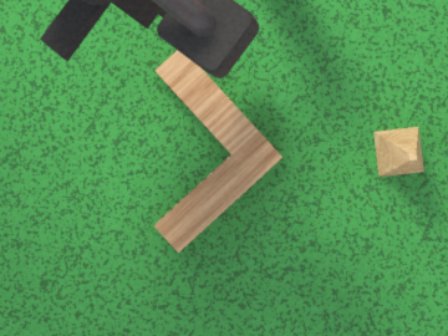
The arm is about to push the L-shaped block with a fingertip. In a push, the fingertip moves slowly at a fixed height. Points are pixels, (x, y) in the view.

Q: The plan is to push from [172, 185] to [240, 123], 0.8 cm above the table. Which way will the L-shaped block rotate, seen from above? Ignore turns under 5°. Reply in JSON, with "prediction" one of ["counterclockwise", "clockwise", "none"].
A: {"prediction": "none"}
